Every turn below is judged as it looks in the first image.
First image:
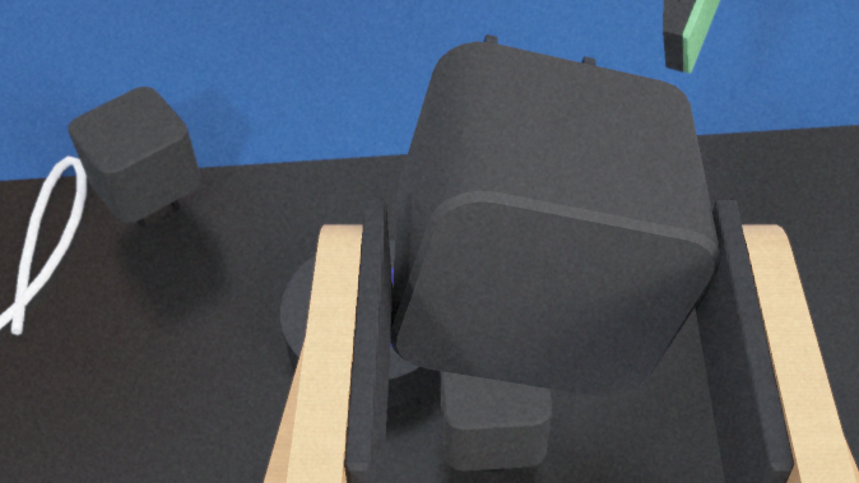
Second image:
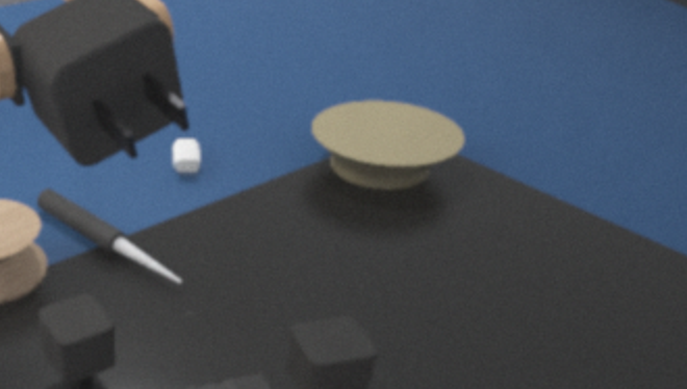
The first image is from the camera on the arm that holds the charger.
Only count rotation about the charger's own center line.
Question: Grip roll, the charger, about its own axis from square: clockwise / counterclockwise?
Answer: clockwise
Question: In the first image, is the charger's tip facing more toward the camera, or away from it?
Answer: away
